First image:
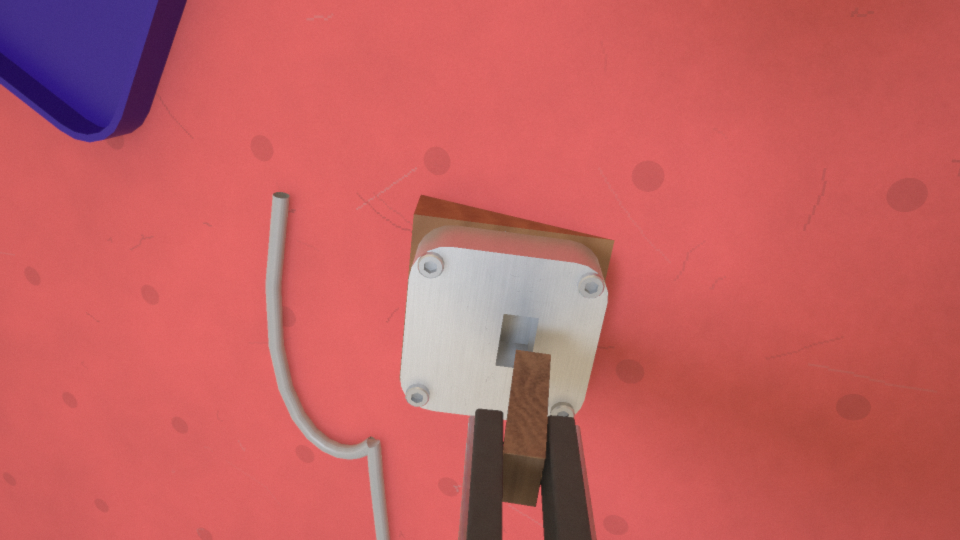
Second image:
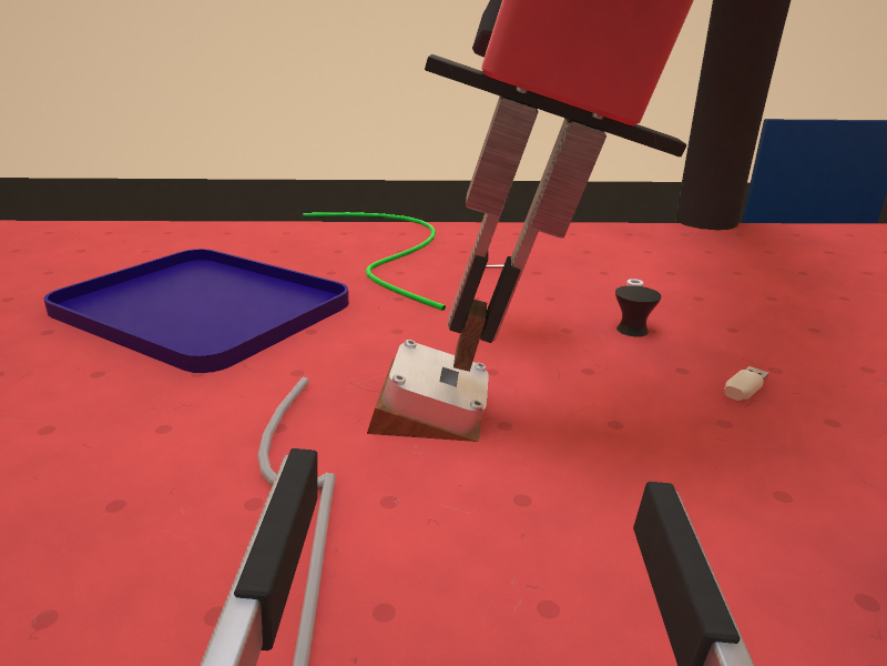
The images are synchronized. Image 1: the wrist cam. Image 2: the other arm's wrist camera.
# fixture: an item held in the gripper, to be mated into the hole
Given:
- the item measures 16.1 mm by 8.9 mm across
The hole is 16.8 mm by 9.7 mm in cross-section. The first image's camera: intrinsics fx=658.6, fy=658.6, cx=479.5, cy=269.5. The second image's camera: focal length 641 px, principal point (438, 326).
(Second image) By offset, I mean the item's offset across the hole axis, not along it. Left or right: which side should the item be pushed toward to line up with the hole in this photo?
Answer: left
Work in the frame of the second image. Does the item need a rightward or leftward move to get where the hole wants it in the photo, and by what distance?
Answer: Leftward, 4 mm
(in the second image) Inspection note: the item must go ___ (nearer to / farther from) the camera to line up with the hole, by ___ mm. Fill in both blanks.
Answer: Farther from, 1 mm
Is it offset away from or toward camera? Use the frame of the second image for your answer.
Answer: Toward
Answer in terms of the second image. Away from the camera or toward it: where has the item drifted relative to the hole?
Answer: Toward it
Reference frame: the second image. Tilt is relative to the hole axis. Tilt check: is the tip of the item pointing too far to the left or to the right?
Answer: right
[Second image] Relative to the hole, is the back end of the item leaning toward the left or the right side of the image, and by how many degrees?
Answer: Toward the left side, 3 degrees
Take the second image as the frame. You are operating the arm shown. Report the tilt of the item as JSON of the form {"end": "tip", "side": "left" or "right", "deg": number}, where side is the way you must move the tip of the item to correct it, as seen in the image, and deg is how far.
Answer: {"end": "tip", "side": "left", "deg": 3}
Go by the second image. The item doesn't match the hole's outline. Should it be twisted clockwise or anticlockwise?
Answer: clockwise
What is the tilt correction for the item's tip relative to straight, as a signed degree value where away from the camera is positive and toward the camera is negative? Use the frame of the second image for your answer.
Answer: -9°
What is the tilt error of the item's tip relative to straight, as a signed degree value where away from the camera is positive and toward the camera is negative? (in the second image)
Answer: +9°
